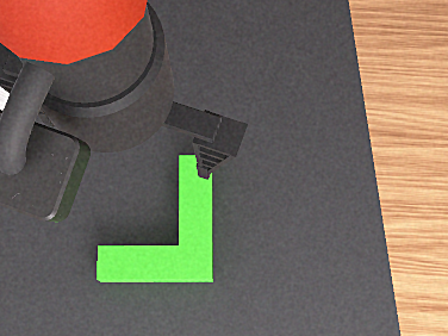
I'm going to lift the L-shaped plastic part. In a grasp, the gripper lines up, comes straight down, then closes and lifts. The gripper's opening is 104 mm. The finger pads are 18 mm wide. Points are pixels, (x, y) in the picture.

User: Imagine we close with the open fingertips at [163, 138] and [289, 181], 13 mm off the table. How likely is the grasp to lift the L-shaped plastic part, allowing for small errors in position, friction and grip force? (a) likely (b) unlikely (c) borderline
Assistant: c
